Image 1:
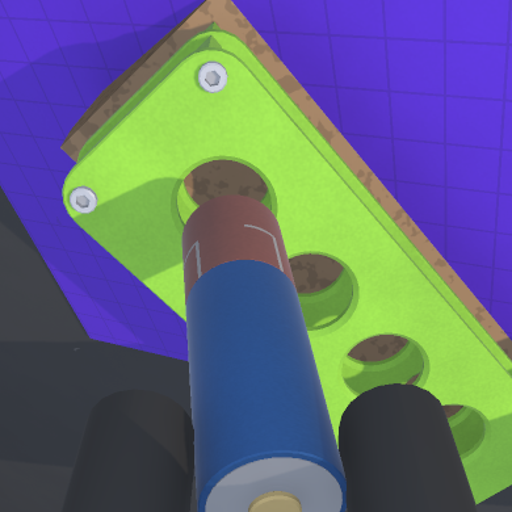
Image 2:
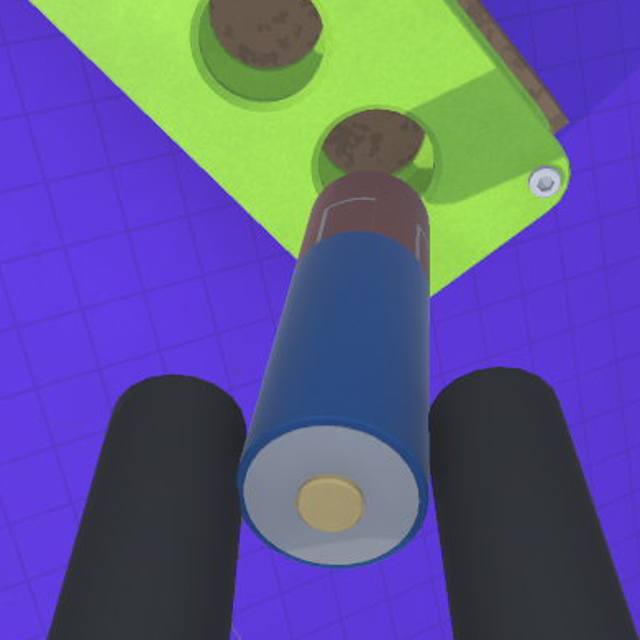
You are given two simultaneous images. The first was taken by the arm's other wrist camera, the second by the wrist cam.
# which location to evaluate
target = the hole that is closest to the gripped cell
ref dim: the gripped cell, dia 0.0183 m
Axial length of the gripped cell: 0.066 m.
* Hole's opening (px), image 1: (224, 208)
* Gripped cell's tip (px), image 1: (231, 239)
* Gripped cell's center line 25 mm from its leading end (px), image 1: (244, 317)
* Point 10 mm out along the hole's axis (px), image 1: (222, 229)
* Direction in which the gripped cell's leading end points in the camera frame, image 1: [-0.12, -0.63, 0.77]
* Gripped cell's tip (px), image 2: (369, 227)
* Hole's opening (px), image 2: (376, 168)
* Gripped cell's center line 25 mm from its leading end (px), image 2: (358, 303)
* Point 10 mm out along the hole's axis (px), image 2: (379, 193)
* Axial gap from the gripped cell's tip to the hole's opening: 18 mm
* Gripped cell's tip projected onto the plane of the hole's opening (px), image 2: (364, 178)
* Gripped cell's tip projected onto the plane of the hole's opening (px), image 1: (233, 200)
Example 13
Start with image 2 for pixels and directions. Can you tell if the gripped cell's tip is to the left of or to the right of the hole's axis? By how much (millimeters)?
2 mm left
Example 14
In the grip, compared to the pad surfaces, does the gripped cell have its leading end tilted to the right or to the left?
Right
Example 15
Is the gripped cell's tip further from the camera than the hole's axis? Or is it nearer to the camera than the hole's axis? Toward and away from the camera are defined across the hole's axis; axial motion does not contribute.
Further
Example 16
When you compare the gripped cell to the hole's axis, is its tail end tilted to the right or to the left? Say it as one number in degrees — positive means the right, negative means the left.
-5
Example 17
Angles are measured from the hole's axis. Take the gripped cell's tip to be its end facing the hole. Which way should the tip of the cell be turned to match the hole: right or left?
Left
